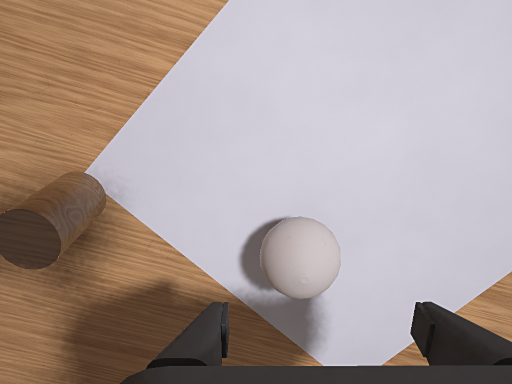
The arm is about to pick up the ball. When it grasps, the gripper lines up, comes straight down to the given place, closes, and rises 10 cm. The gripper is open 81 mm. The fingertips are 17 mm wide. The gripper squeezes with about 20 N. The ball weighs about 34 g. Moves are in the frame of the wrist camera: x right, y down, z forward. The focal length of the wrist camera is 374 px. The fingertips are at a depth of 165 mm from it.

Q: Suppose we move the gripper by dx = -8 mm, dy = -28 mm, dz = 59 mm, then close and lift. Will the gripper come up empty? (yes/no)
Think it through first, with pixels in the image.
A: Open fingertips: [223, 237] and [358, 237]
Their height above the table: 19 mm
Way in: clear.
The fingers overlap it by 29 mm from their tips.
Width at the pads: 47 mm
Once gripped, the pads press on it about 10° from head-on.
Weight: about 34 g
Center of mass: [299, 256], 10 mm horizontally from the middle of where it's gripped
The pads can hold that.
Answer: no

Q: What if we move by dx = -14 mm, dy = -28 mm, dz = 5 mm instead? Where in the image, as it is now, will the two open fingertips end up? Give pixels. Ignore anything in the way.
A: [198, 252] and [376, 251]

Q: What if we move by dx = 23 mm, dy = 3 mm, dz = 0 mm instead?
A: [280, 324] and [463, 323]
